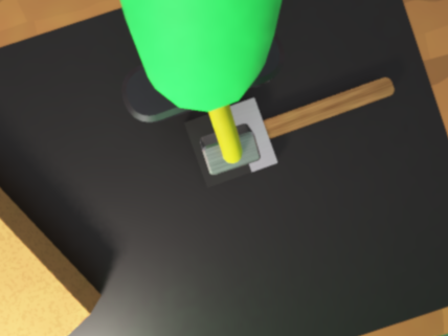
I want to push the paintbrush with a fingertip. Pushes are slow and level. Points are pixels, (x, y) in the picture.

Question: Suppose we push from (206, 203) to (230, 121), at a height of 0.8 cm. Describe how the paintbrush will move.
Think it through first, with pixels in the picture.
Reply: In the picture, it goes mostly up.
The center of mass is at (265, 130).
The push's line passes left of the center of mass.
Pushing up, left of the center of mass, turns it clockwise.
Answer: It slides, and turns clockwise by about 25° (seen from above).
